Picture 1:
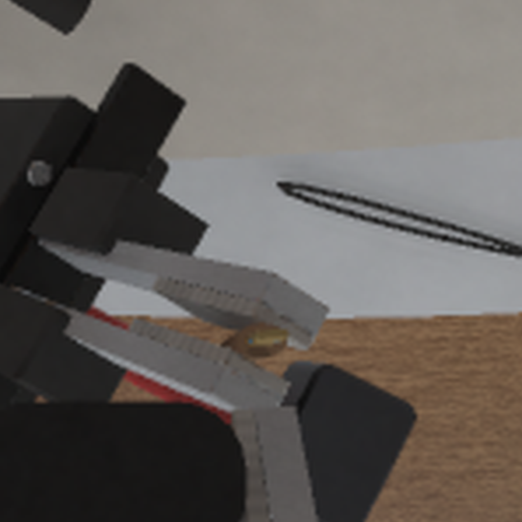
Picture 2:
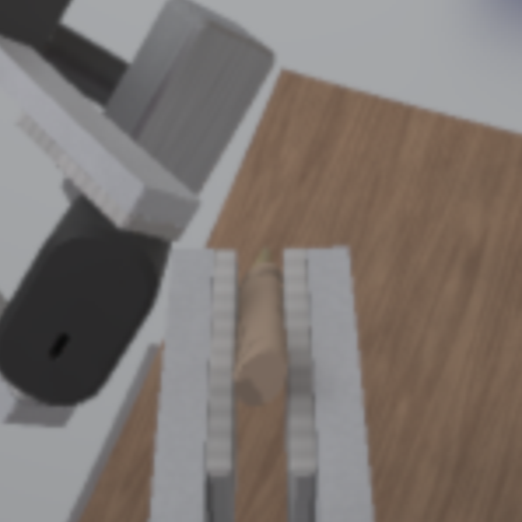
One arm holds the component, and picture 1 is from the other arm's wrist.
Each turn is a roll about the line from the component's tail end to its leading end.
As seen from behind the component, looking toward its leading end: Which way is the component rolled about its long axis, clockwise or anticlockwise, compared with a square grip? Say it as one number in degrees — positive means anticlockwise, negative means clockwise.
-28.8

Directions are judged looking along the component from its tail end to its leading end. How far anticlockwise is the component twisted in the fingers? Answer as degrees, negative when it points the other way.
-28.8

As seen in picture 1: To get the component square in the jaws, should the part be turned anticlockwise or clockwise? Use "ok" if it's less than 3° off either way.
clockwise

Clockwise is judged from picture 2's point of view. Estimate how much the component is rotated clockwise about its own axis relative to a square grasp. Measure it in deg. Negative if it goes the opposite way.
28.8
